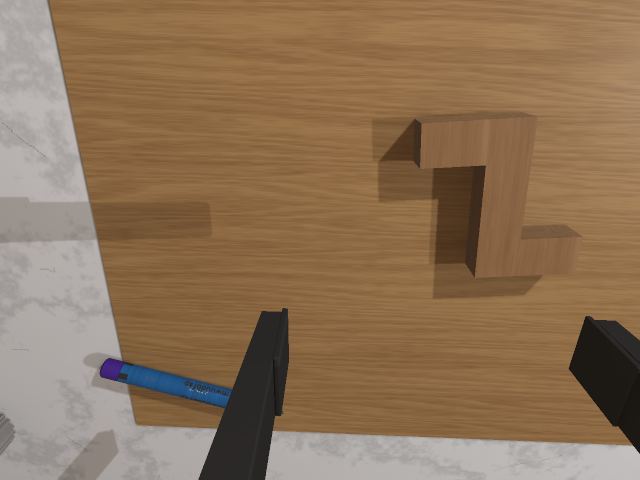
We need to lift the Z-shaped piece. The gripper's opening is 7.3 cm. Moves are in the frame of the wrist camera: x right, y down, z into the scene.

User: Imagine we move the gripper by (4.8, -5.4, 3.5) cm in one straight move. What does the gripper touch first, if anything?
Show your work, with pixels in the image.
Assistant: Path of the gripper's tip: (431, 338) to (544, 156)
Height above the table: 9.6 cm to 4.2 cm
Nothing is in the way.
Answer: Nothing
